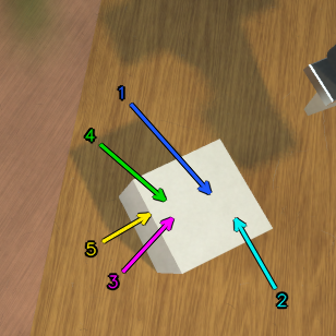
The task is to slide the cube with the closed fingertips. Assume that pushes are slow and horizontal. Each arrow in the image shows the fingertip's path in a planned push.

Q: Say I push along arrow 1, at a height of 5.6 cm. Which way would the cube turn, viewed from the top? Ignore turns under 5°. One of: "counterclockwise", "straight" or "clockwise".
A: clockwise
